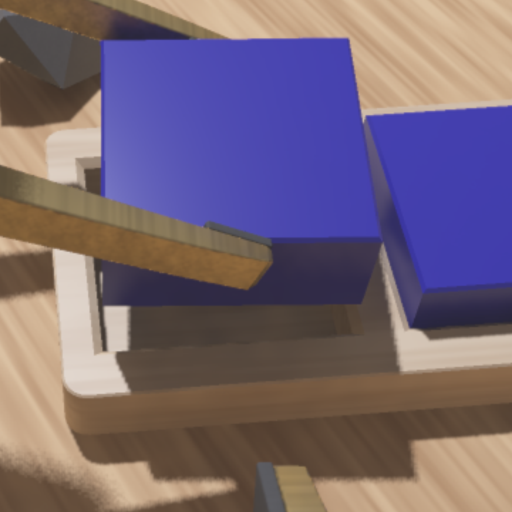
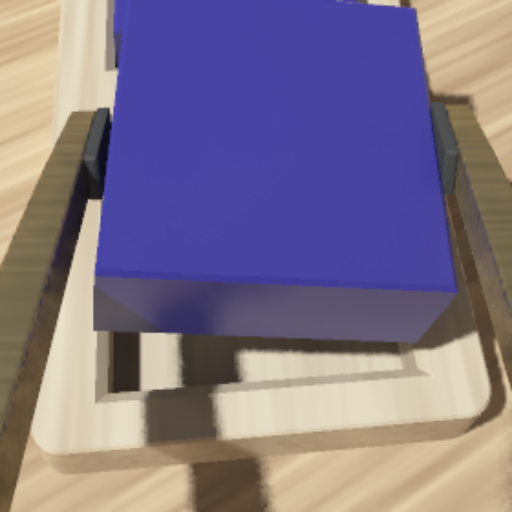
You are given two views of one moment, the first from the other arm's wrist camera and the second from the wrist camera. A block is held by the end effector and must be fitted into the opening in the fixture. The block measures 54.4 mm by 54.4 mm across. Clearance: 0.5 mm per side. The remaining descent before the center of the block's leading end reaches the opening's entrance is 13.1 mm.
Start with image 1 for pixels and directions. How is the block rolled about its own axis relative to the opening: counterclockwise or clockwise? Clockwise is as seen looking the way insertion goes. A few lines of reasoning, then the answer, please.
Across its bottom, its midline runs from (105, 204) to (342, 202)
Matched to the opening, that would run from (106, 212) to (340, 194)
So it's rolled about 5° clockwise
Answer: Clockwise
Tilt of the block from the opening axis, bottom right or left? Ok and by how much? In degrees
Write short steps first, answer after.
Bottom at (223, 203)
20 mm back along its center line: (231, 146)
If it were straight, that would be at (230, 140)
The difference has a component of 1.1 px right
At about 4.79 px/mm, that's 1.1 / 4.79 = 0.2 mm
Its upper end leans asin(0.2 / 20) = 1° that way, so its bottom points left
Answer: Left, 1 deg
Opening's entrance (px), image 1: (210, 240)
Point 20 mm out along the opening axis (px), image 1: (216, 182)
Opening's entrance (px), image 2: (253, 228)
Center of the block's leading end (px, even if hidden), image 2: (257, 188)
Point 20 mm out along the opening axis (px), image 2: (258, 180)
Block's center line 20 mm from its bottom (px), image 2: (274, 134)
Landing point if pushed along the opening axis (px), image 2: (253, 218)
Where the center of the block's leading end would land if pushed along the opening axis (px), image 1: (219, 241)
